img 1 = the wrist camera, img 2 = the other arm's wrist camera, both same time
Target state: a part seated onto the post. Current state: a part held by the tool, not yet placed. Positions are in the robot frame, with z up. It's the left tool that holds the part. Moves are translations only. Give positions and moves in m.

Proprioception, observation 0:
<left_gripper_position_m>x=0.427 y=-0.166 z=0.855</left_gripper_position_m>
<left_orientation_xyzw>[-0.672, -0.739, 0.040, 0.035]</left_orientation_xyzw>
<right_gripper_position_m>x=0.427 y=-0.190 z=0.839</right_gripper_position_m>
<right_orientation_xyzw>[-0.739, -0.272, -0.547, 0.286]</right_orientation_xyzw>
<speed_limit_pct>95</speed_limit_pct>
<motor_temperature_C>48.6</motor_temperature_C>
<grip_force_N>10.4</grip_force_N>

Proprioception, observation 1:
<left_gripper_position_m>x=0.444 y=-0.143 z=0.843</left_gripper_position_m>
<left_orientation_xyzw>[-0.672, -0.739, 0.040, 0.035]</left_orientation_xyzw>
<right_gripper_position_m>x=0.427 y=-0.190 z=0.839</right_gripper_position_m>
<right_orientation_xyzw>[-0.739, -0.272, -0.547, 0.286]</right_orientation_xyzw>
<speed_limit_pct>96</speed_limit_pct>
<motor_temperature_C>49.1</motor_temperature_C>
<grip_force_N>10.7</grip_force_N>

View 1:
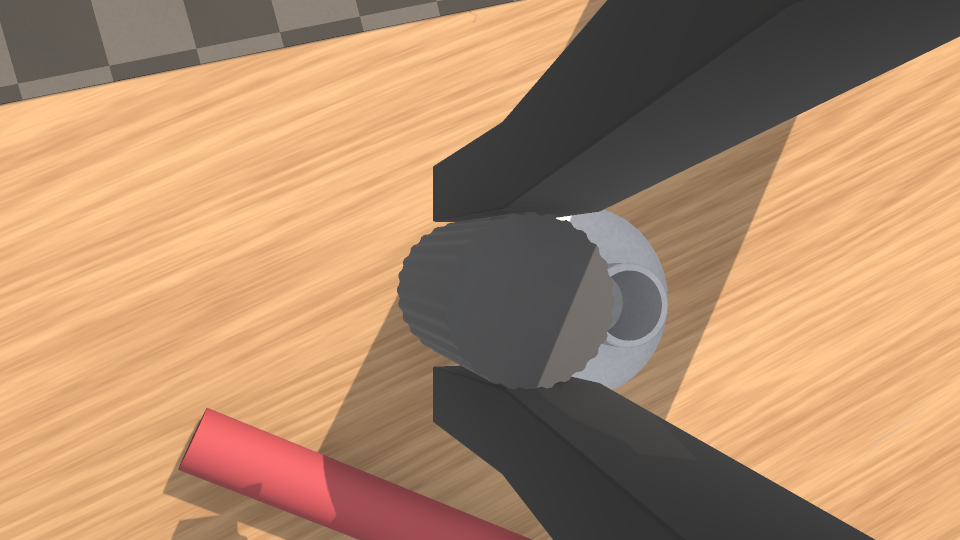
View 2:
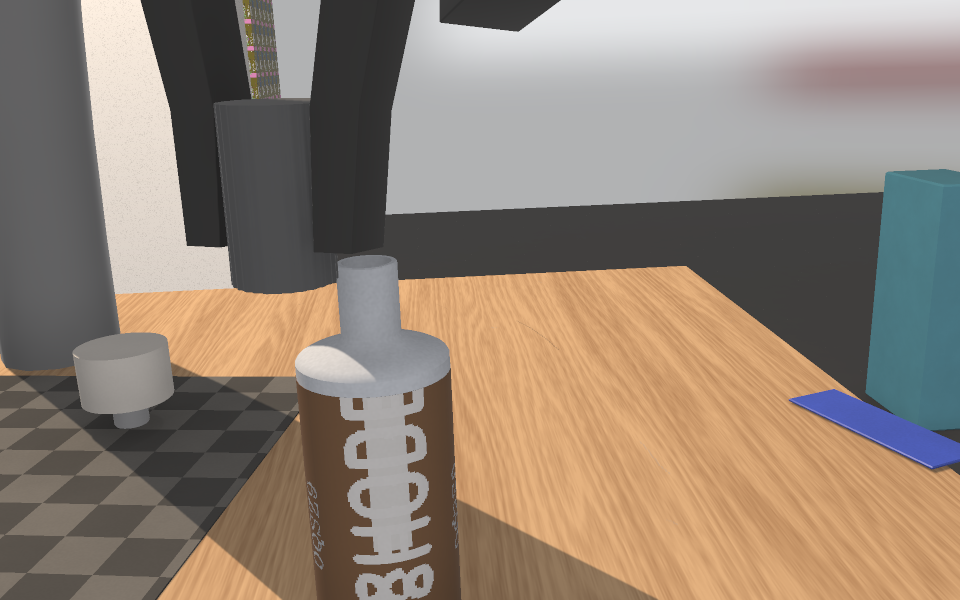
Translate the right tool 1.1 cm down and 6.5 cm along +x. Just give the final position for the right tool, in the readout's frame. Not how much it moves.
x=0.492 y=-0.190 z=0.828
